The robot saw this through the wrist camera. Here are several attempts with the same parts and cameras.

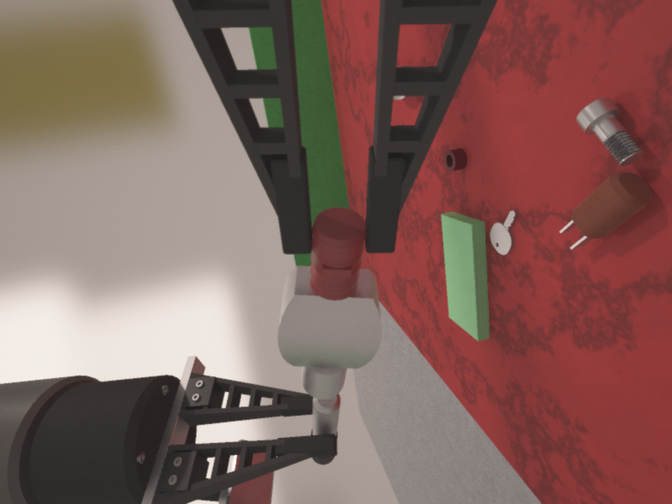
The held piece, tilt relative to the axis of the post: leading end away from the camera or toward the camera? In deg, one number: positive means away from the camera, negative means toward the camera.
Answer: 0
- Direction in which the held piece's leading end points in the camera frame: [-0.08, 0.73, 0.68]
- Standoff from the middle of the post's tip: 0.0198 m

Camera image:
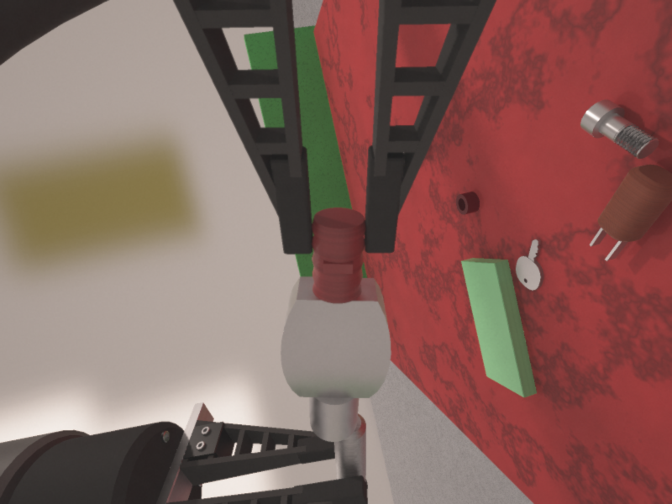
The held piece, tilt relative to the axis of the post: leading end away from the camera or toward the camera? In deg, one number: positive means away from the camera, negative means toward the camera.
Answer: 1
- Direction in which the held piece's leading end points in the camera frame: [-0.02, 0.87, 0.49]
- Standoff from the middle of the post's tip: 0.0027 m
